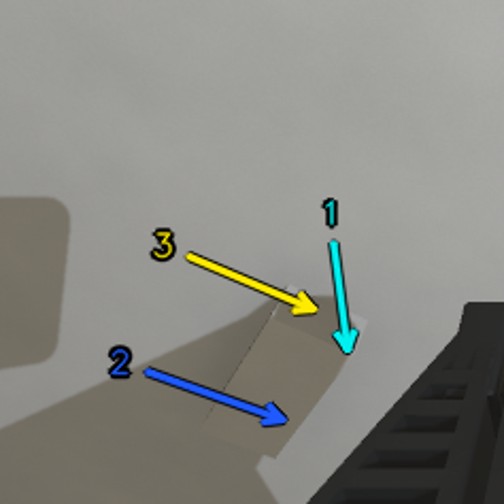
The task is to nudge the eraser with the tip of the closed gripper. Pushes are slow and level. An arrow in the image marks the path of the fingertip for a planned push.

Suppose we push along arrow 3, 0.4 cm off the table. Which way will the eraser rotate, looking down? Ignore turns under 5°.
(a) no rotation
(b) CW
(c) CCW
b
